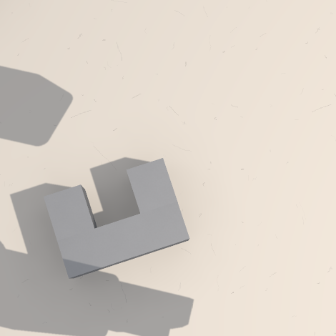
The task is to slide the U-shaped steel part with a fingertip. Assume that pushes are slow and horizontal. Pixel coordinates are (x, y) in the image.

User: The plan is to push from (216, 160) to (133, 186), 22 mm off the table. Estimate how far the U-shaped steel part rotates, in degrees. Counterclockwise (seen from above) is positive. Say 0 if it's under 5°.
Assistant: 22
